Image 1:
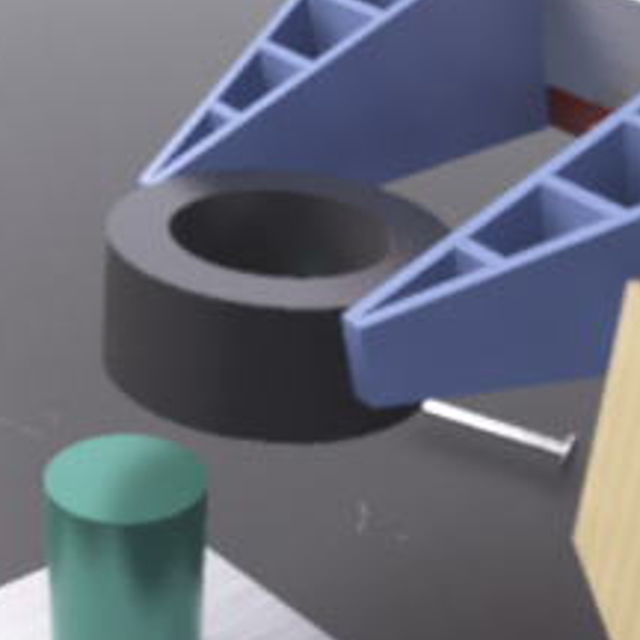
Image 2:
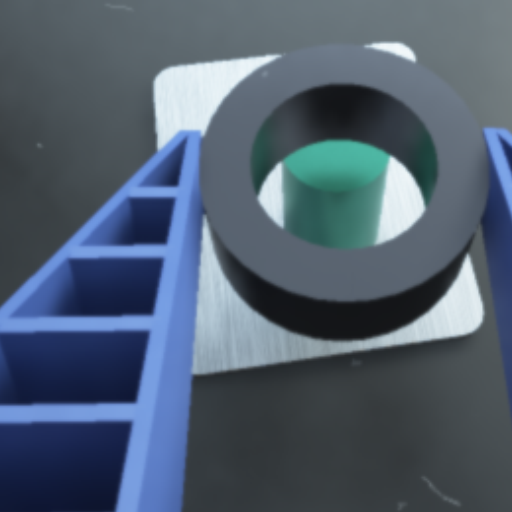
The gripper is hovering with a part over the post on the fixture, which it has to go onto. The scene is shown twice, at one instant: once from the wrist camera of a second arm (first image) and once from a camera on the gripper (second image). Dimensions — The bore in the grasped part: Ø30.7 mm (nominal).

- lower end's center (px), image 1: (267, 360)
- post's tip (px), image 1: (125, 477)
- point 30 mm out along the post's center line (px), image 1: (124, 282)
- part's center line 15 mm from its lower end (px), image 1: (277, 263)
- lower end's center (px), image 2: (340, 213)
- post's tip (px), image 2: (336, 143)
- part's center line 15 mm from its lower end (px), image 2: (343, 174)
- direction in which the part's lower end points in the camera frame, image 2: [-0.02, 0.53, 0.84]
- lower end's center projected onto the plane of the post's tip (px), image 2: (338, 244)
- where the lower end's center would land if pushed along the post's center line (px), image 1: (263, 436)

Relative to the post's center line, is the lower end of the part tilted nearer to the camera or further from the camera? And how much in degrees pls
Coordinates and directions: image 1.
nearer, 1°

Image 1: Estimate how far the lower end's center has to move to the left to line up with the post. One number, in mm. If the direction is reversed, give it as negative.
20

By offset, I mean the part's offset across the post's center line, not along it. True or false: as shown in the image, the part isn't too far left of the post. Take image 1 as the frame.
True

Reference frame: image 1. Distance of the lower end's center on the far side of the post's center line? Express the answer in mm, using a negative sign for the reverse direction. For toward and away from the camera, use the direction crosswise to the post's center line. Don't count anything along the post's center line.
12

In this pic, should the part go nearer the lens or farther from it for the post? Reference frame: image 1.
Nearer

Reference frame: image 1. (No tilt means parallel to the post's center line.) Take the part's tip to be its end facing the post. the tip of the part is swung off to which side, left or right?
left

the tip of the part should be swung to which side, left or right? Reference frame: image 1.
right

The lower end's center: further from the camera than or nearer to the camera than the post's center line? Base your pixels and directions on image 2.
nearer

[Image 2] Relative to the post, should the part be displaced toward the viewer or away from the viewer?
Away from the viewer
